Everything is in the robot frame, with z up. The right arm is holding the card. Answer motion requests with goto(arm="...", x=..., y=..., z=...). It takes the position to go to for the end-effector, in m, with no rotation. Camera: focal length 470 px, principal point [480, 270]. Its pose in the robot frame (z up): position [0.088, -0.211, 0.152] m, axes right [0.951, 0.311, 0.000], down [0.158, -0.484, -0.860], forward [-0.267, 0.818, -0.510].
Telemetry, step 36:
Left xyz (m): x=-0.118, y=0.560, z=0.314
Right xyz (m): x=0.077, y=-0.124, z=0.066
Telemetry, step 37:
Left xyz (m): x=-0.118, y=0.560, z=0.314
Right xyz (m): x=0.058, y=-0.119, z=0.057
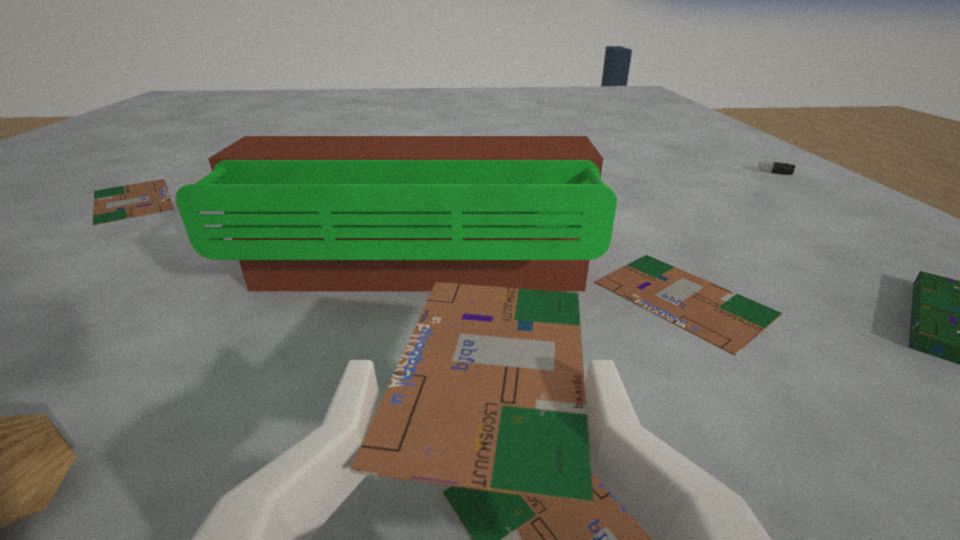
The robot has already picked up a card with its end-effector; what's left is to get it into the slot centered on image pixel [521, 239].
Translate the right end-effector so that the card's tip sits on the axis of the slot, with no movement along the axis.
goto(arm="right", x=0.067, y=-0.116, z=0.054)
